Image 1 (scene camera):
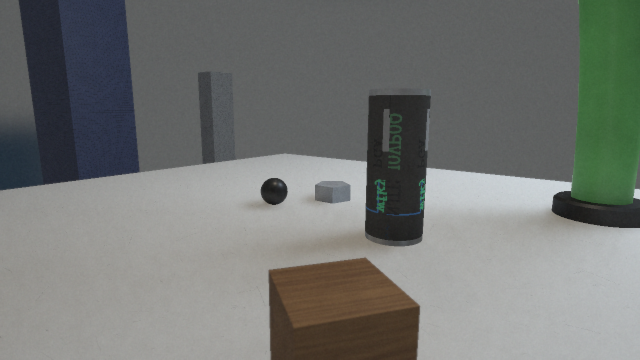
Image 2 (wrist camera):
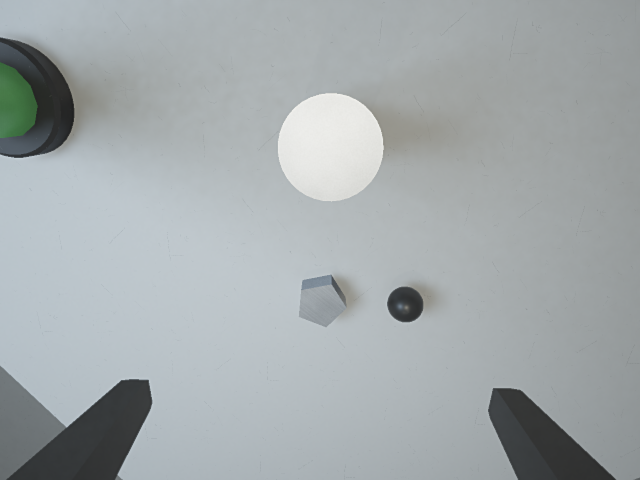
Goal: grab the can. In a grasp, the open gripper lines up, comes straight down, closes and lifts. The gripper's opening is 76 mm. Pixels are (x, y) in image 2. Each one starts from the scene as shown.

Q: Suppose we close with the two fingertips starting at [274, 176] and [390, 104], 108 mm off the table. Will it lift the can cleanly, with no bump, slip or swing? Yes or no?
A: Yes

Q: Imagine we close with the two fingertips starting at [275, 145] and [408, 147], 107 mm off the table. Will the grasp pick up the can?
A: Yes

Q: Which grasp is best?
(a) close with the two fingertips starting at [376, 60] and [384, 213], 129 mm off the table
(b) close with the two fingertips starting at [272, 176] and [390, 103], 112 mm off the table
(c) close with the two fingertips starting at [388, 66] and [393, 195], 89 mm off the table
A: (b)

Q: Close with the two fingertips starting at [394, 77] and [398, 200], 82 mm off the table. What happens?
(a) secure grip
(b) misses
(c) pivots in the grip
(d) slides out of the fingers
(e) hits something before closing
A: b

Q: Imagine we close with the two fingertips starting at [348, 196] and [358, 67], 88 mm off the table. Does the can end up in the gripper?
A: Yes.

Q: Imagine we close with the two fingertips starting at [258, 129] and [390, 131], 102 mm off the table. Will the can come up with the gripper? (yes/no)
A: yes

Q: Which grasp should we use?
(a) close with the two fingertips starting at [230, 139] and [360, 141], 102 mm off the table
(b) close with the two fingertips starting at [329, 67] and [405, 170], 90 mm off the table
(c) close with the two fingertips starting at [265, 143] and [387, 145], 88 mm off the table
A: (c)
